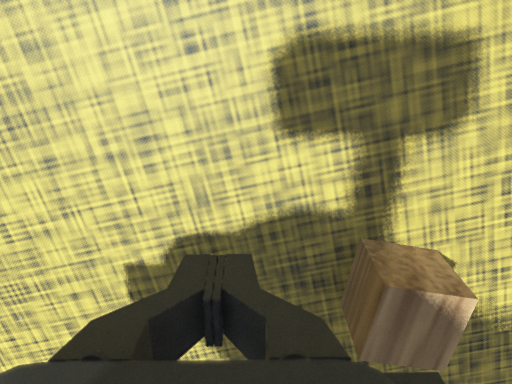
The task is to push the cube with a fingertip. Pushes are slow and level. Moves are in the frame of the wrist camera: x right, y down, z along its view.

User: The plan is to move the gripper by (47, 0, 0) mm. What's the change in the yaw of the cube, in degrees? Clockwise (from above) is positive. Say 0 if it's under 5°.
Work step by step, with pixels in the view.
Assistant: The push goes from (219, 275) to (377, 274).
In the view, it goes mostly right.
The center of mass is at (400, 301).
The push's line passes above the center of mass.
Pushing right, above the center of mass, turns it clockwise.
Answer: 21
